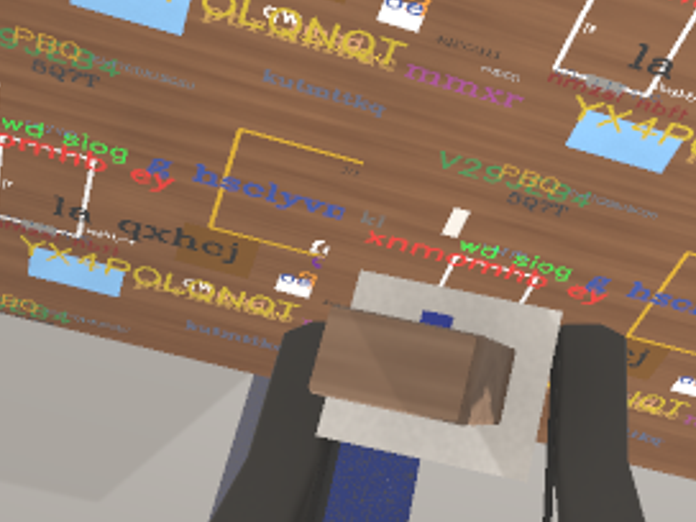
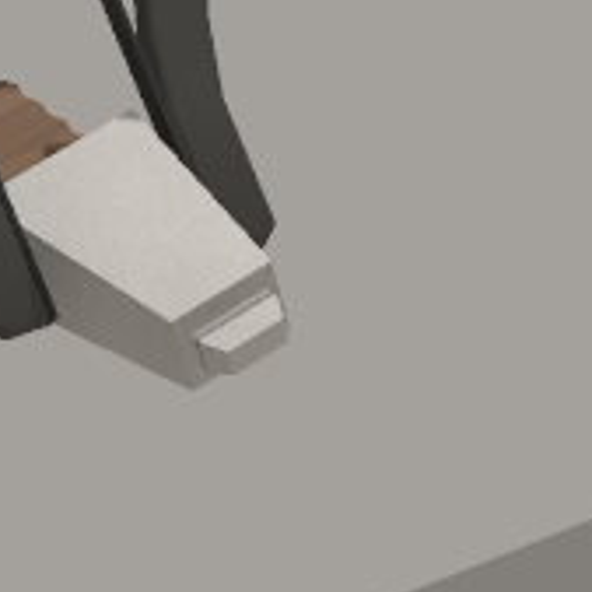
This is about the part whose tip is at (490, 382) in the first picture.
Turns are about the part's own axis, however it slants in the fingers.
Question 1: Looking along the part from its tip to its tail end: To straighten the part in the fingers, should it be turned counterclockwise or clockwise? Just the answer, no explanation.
clockwise
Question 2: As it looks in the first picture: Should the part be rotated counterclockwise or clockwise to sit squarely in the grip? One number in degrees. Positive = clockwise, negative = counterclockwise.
-11
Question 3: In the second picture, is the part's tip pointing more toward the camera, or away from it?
toward
